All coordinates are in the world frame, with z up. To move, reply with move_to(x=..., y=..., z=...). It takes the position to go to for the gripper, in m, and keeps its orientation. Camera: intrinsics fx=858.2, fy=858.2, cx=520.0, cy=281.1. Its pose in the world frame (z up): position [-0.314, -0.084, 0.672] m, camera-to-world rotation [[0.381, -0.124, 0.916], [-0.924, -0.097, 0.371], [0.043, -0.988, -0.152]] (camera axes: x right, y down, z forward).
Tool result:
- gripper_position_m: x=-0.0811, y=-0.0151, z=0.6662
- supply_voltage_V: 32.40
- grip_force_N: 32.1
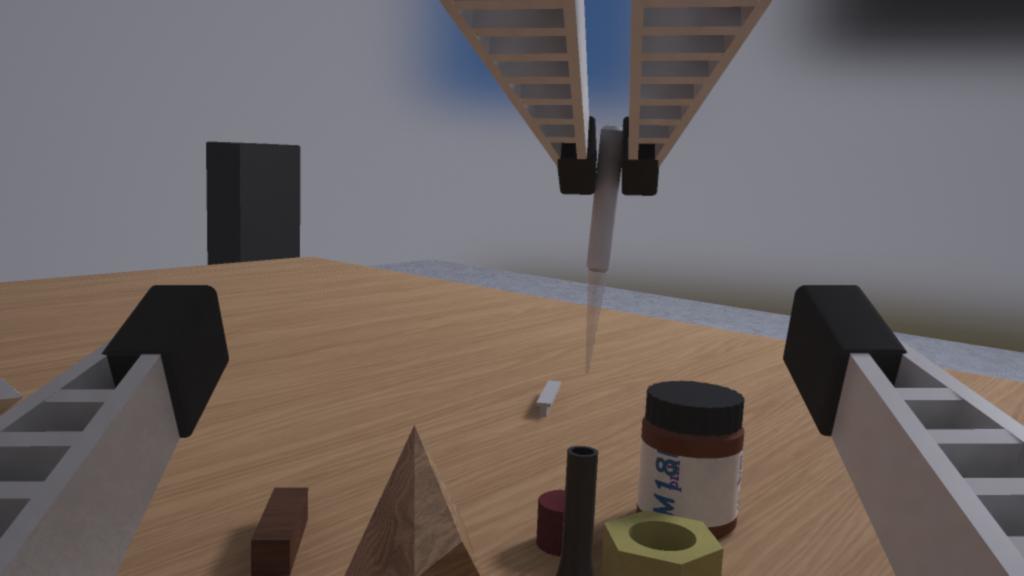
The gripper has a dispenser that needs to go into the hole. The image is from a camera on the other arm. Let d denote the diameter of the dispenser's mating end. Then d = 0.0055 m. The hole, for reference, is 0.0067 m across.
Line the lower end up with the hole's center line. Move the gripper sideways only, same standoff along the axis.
move_to(x=-0.0786, y=-0.0144, z=0.6662)

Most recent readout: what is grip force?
32.1 N
